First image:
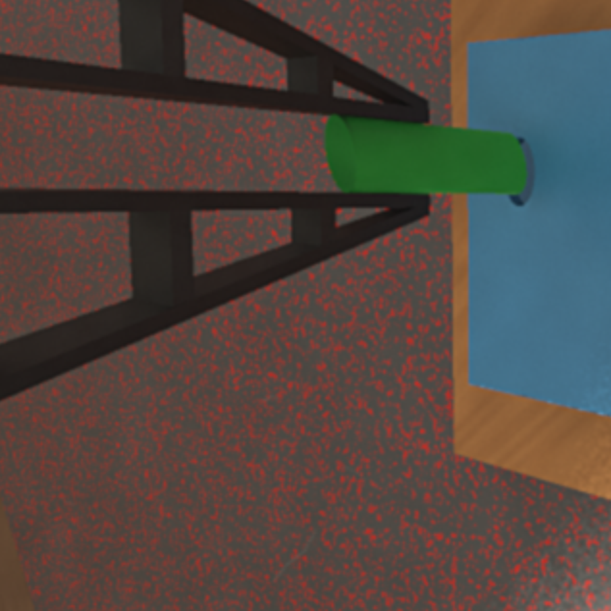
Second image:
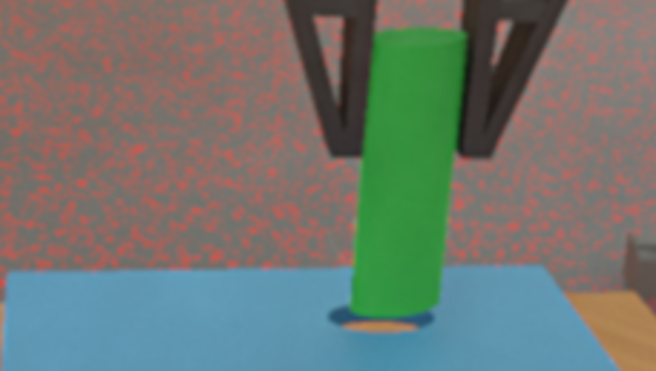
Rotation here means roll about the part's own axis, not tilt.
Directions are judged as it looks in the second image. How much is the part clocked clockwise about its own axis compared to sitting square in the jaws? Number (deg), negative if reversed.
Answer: -20
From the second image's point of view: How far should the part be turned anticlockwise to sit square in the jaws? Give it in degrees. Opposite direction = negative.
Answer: -20
